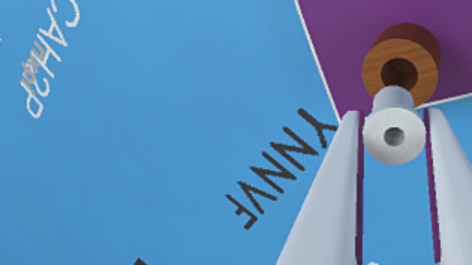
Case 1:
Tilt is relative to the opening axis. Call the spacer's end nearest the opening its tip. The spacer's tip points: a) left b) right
a

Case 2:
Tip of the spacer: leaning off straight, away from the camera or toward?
Away

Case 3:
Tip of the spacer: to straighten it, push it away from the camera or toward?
Toward

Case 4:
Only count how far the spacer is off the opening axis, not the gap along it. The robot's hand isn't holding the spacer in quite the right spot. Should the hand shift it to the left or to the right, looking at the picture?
It should shift it to the left.

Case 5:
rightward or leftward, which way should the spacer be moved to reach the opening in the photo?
leftward
